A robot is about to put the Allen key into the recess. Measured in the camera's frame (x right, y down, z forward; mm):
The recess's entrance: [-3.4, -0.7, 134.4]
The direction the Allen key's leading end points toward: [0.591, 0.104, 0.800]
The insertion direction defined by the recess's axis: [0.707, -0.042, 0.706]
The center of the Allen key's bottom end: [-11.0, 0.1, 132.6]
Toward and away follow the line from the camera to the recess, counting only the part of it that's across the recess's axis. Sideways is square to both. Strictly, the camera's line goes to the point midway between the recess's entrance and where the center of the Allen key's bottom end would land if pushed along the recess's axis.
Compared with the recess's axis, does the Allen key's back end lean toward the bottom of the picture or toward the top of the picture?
Up
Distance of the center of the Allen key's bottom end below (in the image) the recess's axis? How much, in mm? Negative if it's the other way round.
0
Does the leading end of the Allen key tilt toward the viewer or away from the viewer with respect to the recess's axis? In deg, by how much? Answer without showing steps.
9° away
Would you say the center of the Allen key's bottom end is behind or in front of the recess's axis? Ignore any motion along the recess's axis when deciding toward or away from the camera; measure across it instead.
Behind
